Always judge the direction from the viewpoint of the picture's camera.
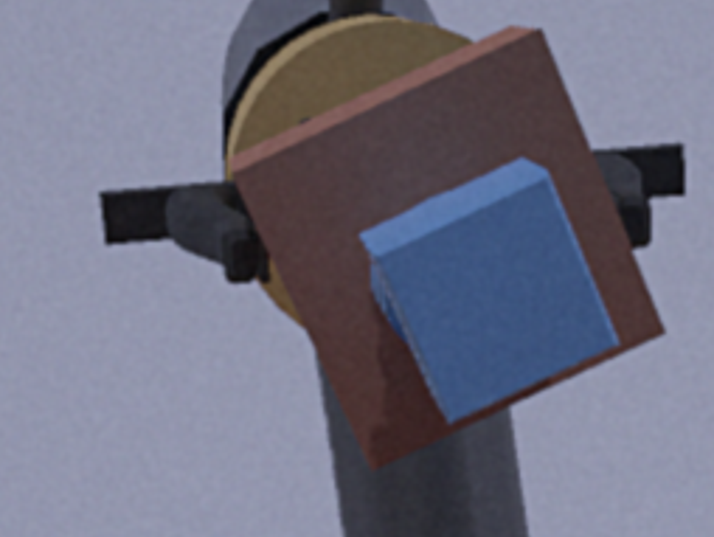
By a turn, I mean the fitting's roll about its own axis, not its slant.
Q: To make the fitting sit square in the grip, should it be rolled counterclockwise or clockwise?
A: clockwise
